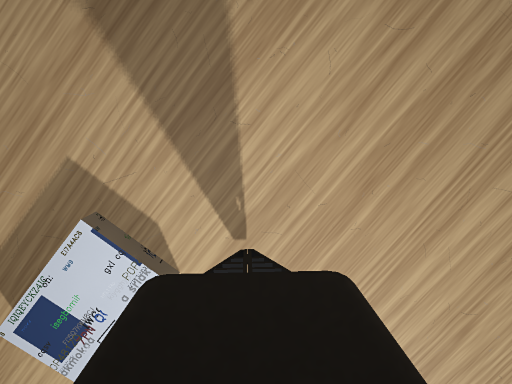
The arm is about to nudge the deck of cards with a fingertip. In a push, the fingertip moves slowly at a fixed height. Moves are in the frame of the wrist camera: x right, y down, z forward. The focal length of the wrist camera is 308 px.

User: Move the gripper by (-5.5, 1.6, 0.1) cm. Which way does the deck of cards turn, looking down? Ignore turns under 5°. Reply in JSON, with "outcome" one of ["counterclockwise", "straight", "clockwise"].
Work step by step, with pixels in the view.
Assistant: The push goes from (247, 257) to (149, 285).
In the view, it goes mostly left.
The center of mass is at (91, 301).
The push's line passes through the center of mass.
Pushing left, through the center of mass, slides it with almost no turn.
Answer: {"outcome": "straight"}

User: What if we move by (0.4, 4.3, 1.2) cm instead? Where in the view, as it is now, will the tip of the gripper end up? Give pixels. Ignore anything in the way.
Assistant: (254, 324)
